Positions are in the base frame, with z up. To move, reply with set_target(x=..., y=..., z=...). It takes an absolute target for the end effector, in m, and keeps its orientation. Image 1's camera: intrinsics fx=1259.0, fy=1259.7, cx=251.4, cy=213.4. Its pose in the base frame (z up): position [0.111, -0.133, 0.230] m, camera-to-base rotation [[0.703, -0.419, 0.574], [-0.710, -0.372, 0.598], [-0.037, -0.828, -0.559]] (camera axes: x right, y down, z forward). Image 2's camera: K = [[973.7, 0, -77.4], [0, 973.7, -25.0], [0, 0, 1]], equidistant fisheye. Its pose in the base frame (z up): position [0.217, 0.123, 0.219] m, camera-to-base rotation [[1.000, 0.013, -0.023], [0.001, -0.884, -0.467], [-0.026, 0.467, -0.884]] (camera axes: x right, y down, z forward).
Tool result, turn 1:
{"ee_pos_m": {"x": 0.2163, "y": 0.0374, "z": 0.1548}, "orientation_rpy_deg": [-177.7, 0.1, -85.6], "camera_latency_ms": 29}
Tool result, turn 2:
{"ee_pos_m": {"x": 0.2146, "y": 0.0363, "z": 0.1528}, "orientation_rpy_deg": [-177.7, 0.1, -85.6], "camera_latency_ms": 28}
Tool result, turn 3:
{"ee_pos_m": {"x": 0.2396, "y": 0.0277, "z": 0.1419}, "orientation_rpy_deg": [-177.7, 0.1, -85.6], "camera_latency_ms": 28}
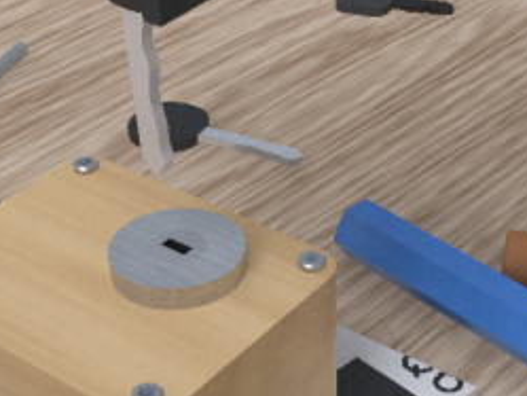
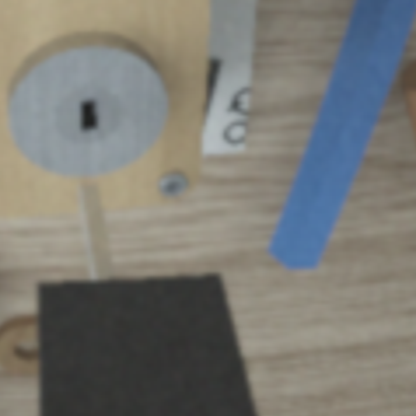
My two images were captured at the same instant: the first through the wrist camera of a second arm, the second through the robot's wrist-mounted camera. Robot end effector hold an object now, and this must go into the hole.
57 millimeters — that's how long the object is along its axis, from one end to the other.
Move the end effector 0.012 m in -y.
set_target(x=0.2396, y=0.0157, z=0.1419)
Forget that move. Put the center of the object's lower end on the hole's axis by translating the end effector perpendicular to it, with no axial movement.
set_target(x=0.2421, y=0.0279, z=0.1419)
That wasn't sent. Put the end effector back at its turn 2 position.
set_target(x=0.2146, y=0.0363, z=0.1528)
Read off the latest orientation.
[-177.7, 0.1, -85.6]
